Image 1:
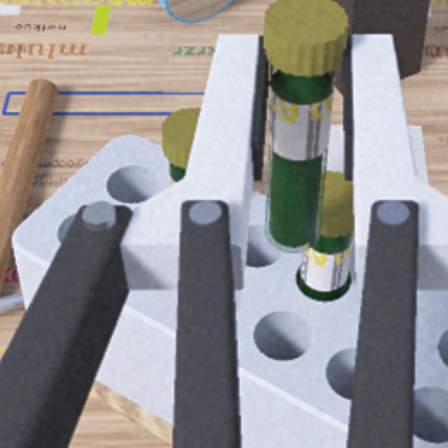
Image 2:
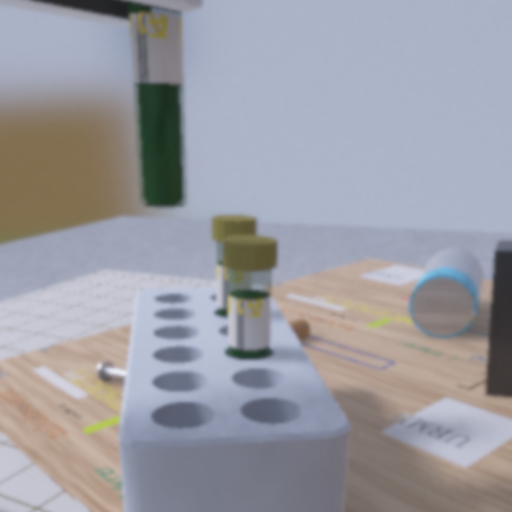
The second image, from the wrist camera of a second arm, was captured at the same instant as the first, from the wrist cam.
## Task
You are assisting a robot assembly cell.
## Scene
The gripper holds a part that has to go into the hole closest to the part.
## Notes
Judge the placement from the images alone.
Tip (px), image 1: (292, 233)
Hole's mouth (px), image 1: (283, 335)
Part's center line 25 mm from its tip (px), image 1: (297, 150)
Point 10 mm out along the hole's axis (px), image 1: (285, 310)
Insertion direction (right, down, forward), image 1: [-0.08, 0.75, 0.66]
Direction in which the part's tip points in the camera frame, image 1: [-0.07, 0.75, 0.66]
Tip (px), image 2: (163, 204)
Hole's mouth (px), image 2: (178, 354)
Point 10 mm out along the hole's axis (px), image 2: (177, 320)
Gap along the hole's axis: 41 mm
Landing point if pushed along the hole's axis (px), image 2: (169, 356)
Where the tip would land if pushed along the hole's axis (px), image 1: (283, 345)
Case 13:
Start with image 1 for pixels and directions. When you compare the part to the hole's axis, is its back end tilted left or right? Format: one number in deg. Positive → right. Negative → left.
-1
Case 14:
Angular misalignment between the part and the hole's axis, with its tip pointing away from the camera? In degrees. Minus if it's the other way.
0
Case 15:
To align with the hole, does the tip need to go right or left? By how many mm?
0 mm
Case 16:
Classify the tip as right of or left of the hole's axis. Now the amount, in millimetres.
0 mm
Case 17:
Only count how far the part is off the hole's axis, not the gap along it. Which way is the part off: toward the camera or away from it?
Toward the camera, 3 mm.
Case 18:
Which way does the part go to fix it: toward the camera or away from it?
Away from the camera, 3 mm.
